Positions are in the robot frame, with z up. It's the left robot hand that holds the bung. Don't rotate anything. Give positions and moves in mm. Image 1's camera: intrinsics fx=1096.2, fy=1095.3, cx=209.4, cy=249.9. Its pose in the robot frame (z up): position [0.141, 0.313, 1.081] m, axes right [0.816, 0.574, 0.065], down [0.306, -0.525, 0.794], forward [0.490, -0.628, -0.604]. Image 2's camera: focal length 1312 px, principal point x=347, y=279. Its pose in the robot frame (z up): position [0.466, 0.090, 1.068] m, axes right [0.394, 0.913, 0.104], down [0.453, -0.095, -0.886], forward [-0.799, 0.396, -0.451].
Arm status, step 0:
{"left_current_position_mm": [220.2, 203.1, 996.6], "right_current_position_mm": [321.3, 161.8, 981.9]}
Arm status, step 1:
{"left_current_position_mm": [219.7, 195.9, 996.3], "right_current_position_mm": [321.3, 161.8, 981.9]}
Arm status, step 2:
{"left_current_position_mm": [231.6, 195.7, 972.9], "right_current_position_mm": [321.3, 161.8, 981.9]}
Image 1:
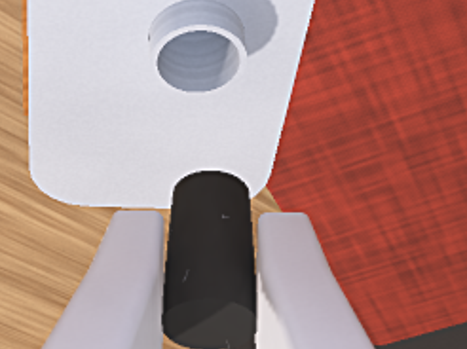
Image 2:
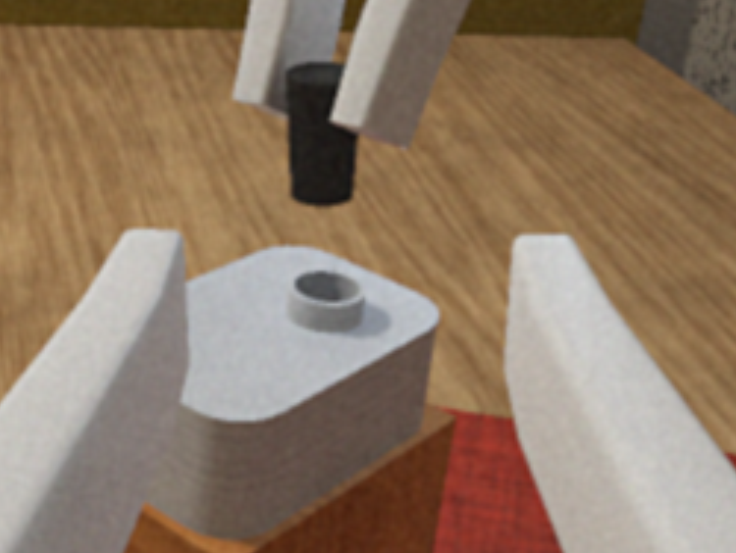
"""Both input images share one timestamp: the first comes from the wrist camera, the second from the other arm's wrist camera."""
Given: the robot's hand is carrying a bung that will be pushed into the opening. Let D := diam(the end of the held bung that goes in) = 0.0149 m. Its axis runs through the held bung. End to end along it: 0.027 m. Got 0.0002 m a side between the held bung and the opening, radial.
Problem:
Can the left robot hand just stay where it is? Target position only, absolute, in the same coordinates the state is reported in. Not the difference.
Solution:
[231.6, 195.7, 972.9]
